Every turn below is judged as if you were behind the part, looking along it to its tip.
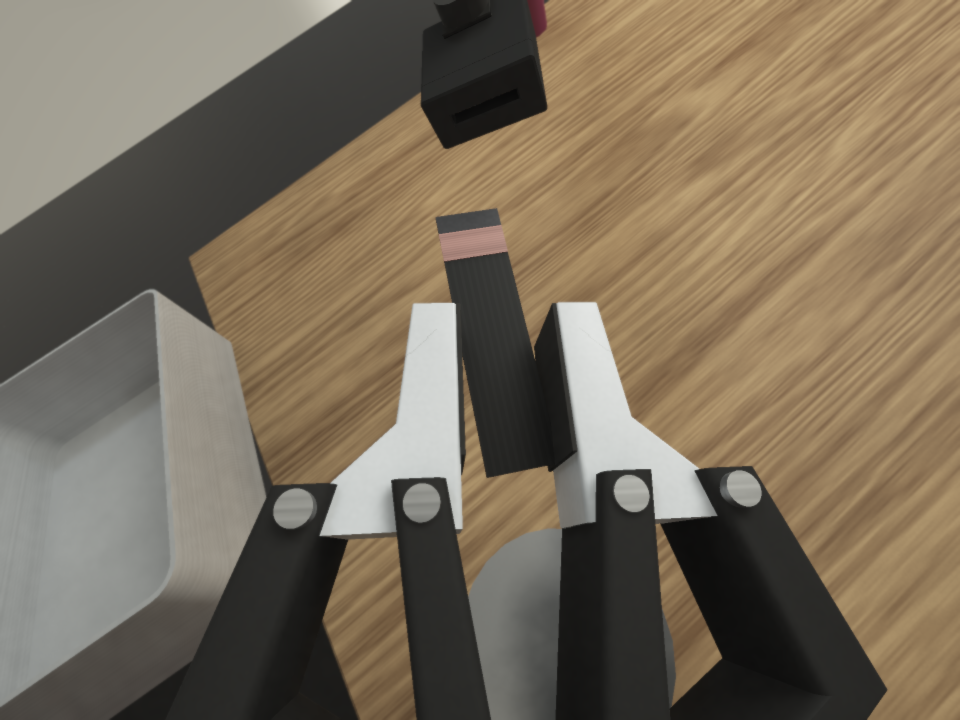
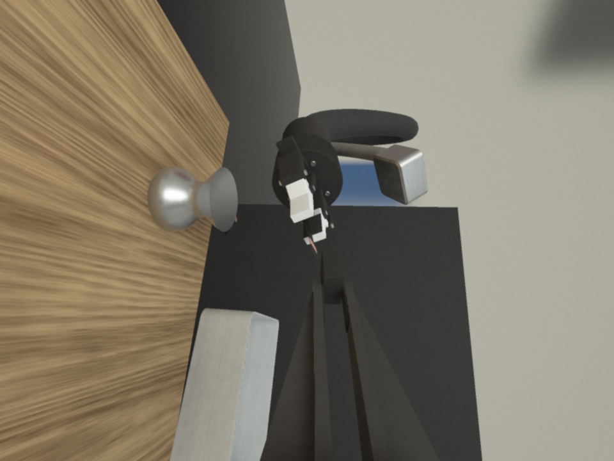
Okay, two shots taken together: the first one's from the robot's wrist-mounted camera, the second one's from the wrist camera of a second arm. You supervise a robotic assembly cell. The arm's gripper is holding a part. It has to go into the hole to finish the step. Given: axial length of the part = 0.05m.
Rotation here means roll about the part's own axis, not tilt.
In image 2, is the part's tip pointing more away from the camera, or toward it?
Toward
